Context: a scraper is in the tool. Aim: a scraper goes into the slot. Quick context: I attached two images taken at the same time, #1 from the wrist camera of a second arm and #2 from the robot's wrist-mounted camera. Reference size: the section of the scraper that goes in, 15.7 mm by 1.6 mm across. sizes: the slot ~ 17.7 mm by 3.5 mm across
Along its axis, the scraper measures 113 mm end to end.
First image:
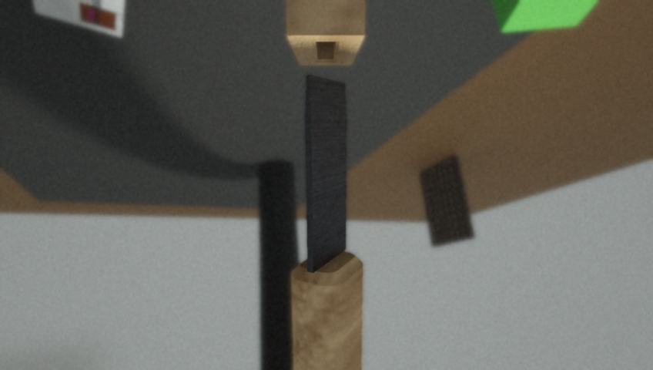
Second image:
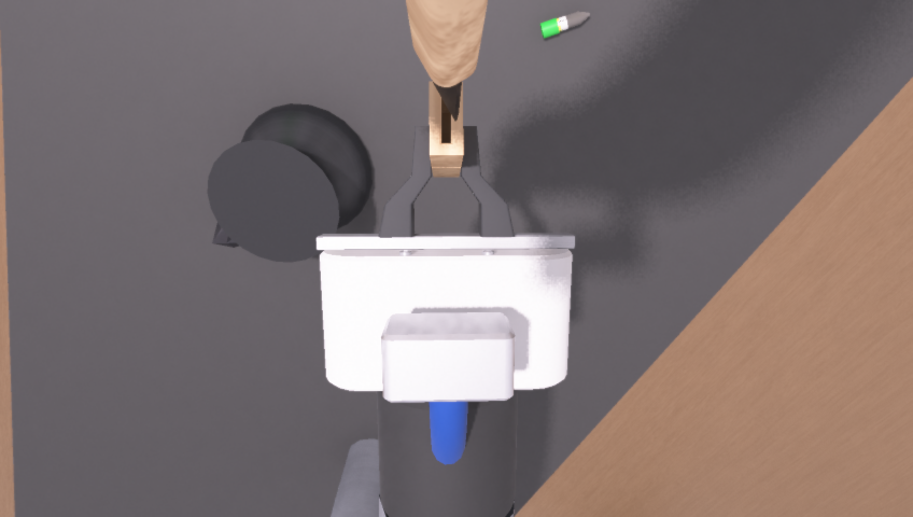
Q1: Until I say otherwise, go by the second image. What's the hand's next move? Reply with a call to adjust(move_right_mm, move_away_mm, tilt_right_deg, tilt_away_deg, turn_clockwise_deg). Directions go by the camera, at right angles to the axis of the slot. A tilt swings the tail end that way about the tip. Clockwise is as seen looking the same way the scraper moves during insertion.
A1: adjust(0.4, -4.6, 0, 0, 30)
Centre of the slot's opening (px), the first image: [325, 53]
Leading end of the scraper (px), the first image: [327, 79]
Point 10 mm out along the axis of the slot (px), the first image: [325, 105]
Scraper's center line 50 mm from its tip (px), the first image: [328, 298]
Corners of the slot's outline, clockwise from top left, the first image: [315, 42], [336, 42], [333, 61], [317, 62]
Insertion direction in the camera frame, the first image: [0.00, -0.99, -0.17]
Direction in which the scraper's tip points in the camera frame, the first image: [0.00, -0.99, -0.17]
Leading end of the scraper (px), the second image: [445, 101]
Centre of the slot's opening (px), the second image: [446, 118]
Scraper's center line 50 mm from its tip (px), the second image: [444, 38]
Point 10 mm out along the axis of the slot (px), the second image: [446, 110]
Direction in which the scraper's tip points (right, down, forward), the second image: [-0.02, -0.02, 1.00]
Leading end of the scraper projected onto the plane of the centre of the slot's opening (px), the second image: [445, 105]
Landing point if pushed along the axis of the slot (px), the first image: [327, 58]
